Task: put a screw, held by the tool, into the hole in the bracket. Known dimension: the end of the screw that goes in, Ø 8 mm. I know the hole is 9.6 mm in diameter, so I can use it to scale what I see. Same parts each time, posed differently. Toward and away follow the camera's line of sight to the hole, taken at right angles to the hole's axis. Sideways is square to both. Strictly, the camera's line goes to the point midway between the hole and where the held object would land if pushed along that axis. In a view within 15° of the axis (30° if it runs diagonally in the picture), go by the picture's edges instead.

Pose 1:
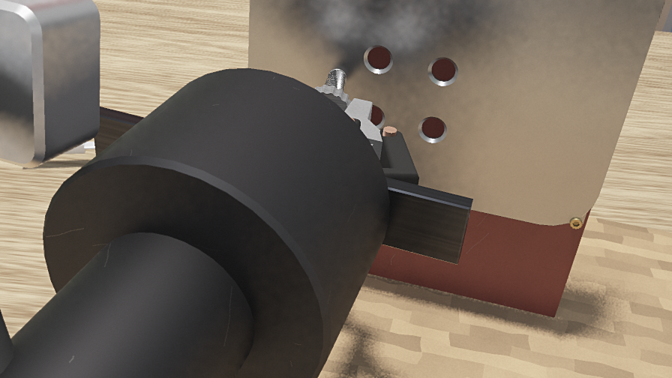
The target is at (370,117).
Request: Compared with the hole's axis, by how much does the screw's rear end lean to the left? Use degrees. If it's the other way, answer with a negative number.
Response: -7
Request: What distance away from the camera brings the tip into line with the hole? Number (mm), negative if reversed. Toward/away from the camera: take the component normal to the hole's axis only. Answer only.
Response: 8.8
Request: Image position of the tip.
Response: (337,77)
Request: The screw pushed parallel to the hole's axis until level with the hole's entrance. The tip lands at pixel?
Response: (337,76)

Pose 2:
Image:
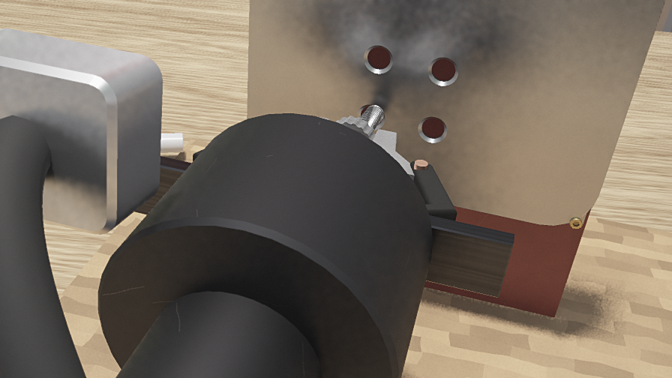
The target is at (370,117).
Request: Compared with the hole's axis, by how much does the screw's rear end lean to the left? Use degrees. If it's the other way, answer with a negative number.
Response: 6
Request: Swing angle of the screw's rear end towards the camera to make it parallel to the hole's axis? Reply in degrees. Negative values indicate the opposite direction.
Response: -2
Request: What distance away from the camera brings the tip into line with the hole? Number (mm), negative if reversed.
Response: 4.3
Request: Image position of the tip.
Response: (375,113)
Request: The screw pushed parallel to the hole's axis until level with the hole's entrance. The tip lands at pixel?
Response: (376,110)
